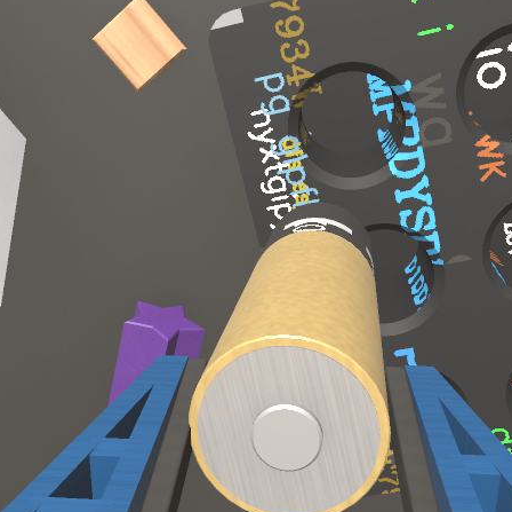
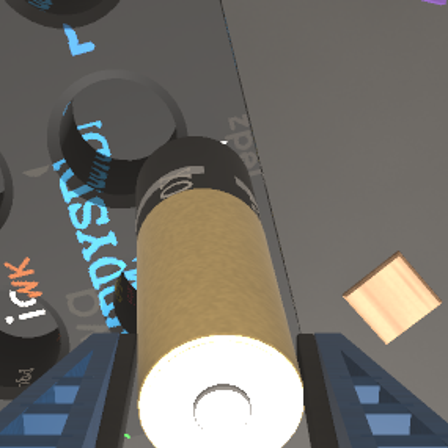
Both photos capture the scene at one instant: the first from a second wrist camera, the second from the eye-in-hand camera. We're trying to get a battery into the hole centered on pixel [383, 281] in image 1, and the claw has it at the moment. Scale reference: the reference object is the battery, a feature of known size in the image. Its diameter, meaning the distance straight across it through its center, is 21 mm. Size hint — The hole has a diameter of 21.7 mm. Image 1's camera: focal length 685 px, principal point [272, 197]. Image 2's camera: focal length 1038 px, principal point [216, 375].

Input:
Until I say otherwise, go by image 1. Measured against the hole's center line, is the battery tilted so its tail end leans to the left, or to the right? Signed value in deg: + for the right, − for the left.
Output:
-2
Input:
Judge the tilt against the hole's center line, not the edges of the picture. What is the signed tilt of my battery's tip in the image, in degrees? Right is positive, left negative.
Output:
2°
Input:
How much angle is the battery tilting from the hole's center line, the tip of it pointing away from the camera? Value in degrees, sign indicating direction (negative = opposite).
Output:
5
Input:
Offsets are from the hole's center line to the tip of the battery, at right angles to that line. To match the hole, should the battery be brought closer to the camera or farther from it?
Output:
Farther
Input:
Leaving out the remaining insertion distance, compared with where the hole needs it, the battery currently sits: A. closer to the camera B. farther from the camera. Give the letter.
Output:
A
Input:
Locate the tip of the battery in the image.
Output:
[319, 252]
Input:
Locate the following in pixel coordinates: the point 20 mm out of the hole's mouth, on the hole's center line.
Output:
[393, 323]
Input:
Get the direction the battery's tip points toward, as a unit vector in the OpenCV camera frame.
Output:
[0.12, -0.19, 0.98]
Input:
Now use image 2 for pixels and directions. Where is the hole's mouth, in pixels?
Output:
[117, 141]
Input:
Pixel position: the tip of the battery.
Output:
[193, 190]
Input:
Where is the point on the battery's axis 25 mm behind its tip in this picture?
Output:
[201, 250]
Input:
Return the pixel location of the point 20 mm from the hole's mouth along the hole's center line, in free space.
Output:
[110, 172]
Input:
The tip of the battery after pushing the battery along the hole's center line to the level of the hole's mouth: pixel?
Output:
[193, 182]
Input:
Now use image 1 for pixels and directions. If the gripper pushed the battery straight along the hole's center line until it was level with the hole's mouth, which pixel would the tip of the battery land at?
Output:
[319, 243]
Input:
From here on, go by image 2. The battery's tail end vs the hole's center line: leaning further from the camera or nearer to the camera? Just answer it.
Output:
Further
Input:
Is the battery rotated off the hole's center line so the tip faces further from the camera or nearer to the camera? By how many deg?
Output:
Nearer, 5°
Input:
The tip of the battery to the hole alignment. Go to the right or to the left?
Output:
Left
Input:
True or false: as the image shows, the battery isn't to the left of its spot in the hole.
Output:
True
